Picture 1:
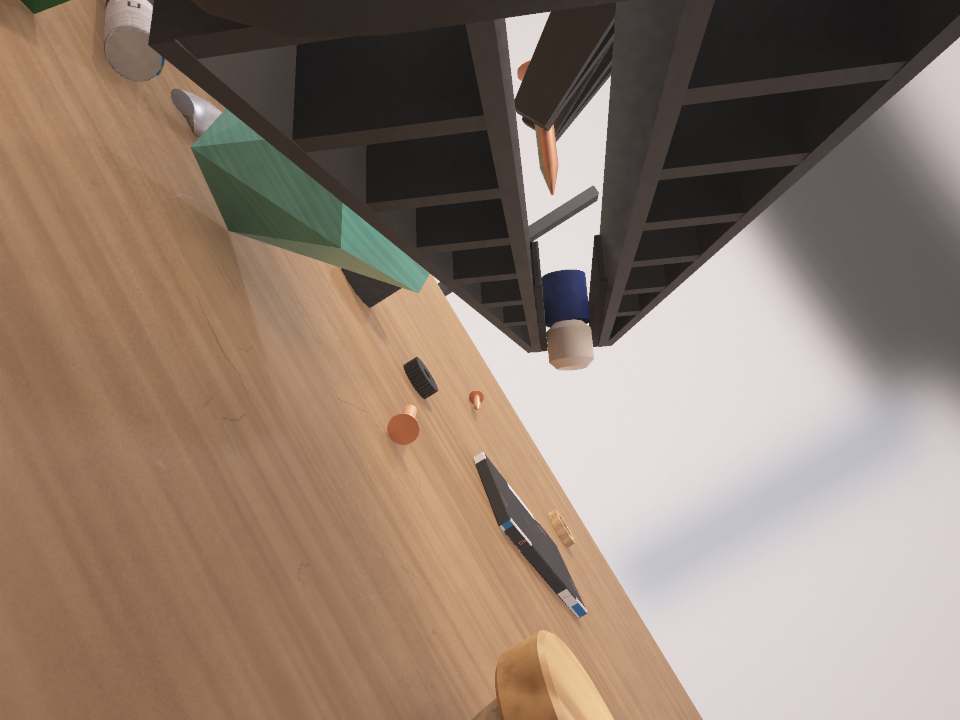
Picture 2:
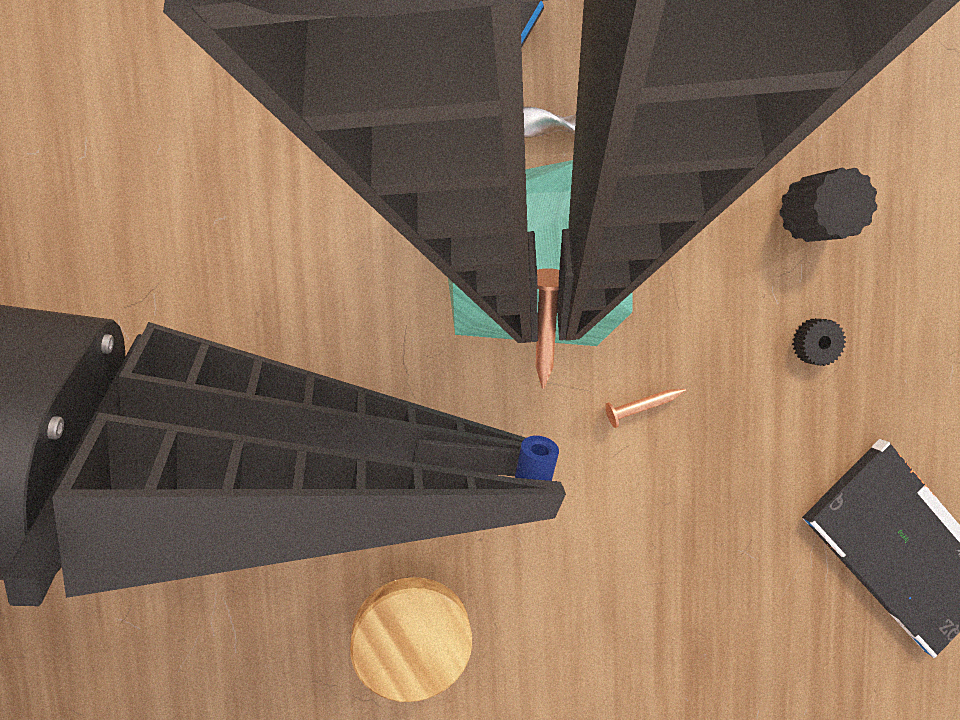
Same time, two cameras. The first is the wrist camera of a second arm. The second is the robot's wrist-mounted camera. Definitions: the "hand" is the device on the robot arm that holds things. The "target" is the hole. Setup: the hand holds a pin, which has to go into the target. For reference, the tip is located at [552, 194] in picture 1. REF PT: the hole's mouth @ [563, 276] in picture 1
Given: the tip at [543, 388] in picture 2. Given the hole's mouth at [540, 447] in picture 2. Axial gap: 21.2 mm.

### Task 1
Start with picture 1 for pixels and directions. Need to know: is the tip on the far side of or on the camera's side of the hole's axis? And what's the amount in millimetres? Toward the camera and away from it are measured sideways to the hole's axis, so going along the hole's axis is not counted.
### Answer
2.9 mm to the camera's side

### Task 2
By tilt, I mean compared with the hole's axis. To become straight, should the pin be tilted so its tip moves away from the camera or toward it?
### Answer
It should be tilted so its tip moves toward the camera.

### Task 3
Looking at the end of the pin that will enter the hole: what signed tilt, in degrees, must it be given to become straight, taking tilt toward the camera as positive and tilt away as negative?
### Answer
7°

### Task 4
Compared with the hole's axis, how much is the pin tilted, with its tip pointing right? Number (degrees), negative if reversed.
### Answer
1
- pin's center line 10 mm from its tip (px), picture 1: [548, 157]
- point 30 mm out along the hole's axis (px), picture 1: [552, 168]
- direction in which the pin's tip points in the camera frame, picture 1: [0.11, 0.99, -0.05]
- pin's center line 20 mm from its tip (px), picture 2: [546, 325]
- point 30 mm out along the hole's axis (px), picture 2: [559, 363]
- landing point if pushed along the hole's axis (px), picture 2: [530, 446]
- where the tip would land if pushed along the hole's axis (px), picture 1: [560, 273]
